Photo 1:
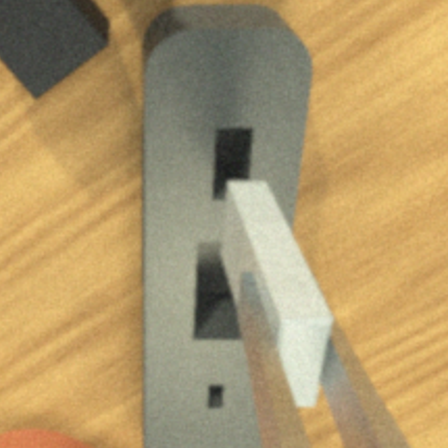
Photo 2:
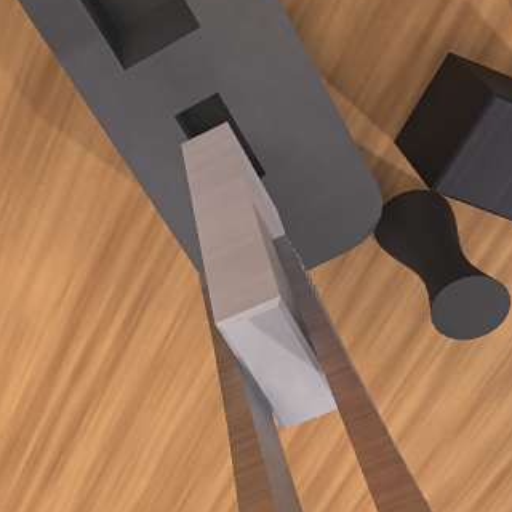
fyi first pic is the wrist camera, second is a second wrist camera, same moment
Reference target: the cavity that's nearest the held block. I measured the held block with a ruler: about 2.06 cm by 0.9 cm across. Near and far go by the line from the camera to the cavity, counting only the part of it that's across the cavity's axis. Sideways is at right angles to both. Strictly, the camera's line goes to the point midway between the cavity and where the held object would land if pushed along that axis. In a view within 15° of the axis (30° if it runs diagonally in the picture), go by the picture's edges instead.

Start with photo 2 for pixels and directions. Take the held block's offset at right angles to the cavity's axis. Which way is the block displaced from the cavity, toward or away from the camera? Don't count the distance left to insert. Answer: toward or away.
toward
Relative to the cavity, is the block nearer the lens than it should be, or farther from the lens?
Nearer
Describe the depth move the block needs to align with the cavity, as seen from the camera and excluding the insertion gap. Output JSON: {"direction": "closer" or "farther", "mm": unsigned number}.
{"direction": "farther", "mm": 4}
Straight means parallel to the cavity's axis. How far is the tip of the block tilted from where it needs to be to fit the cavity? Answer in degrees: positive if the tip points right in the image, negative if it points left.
+2°
